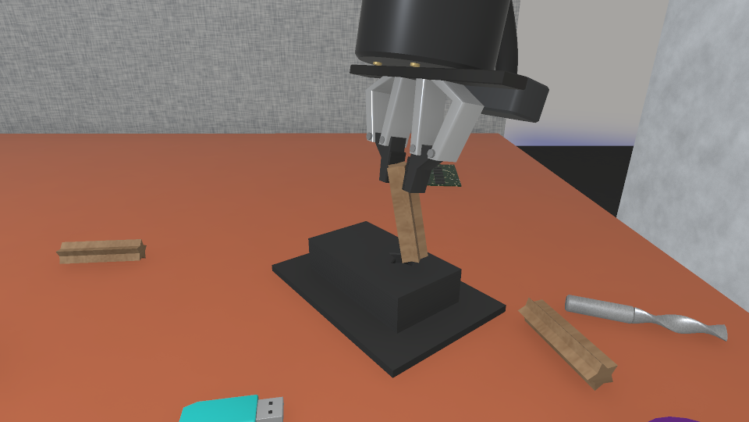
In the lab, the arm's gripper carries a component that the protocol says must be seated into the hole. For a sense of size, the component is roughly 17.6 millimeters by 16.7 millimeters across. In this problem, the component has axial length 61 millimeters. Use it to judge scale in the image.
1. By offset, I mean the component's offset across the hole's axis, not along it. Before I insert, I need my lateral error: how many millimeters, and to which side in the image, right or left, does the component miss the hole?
5.8 mm, right
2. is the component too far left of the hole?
no
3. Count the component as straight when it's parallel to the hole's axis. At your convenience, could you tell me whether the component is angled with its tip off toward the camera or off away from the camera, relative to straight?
Toward
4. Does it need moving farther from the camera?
Yes.
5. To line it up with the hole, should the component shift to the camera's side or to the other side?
the other side
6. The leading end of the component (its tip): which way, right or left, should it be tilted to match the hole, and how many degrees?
Left, 10°
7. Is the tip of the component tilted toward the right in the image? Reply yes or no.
yes
